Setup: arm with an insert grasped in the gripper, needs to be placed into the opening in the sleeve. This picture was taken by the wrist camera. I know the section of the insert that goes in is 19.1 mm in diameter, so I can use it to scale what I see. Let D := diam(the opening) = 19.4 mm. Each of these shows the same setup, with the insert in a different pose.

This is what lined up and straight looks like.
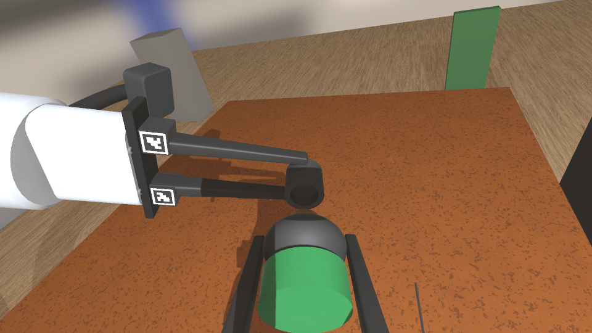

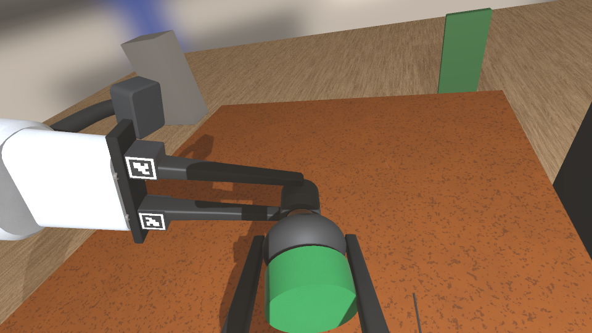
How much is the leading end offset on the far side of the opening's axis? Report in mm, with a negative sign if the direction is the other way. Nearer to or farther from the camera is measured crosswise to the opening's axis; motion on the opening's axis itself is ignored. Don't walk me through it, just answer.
-7.1
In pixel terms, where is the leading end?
(300, 219)
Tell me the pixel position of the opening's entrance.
(300, 218)

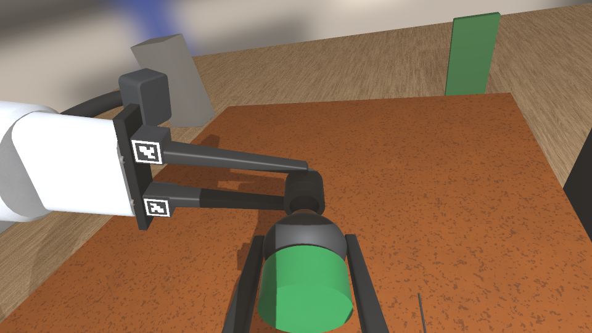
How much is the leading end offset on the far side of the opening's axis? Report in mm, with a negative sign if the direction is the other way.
+0.1
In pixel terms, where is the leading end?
(304, 219)
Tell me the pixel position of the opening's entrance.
(304, 206)

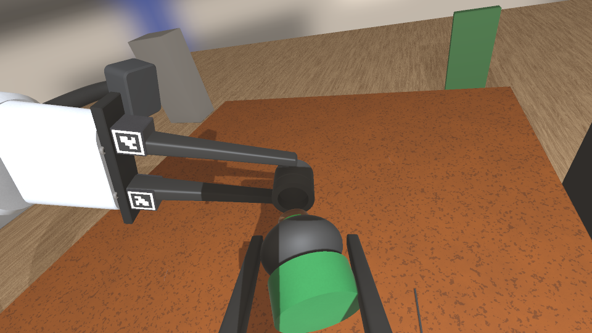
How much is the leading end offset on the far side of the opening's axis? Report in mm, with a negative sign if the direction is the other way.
+6.1
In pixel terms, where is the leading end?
(293, 218)
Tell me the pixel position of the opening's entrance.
(293, 199)

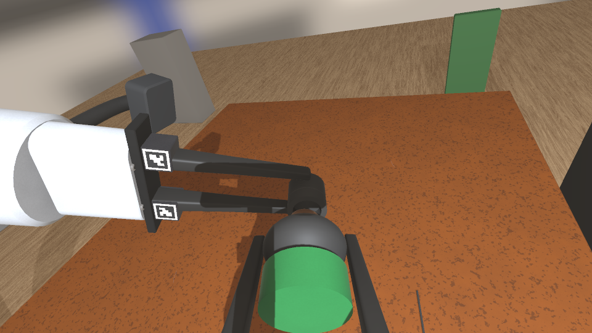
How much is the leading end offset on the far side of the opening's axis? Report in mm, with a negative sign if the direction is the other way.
-8.5
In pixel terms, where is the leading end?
(304, 219)
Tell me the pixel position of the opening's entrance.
(307, 211)

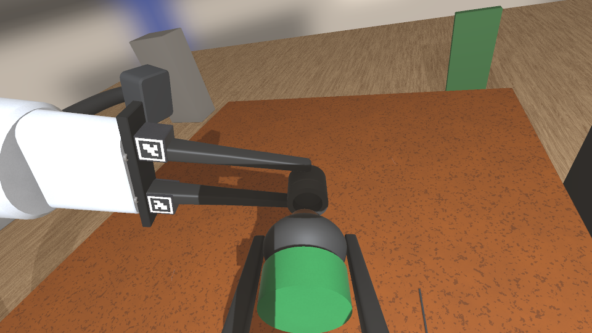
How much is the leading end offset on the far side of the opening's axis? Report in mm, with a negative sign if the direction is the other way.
+0.7
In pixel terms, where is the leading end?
(304, 219)
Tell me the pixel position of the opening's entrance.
(307, 203)
